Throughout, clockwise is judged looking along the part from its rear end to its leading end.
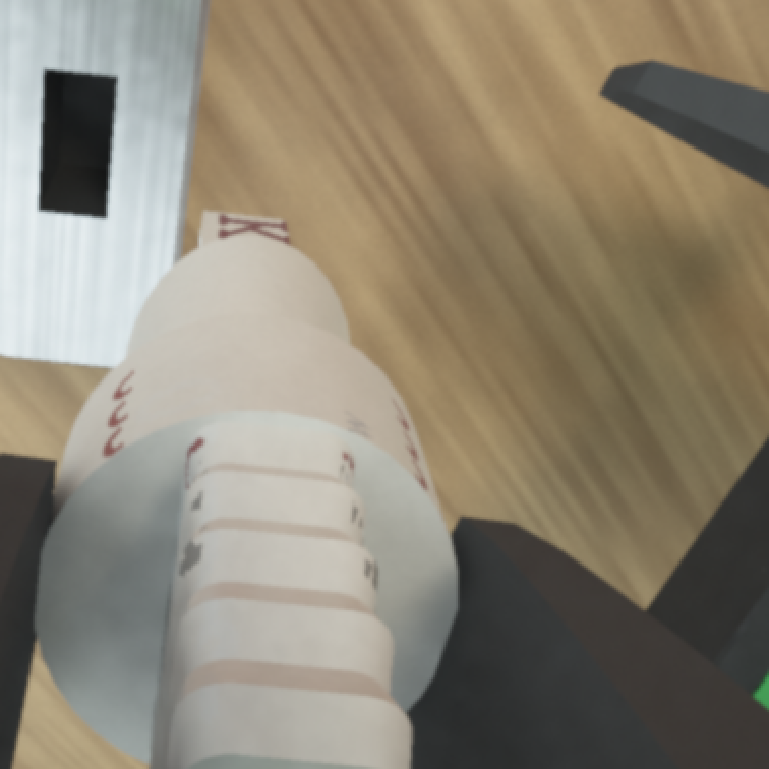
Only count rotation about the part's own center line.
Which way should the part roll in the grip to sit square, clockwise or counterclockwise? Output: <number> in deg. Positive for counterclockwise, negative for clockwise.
-2

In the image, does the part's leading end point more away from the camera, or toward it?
Away
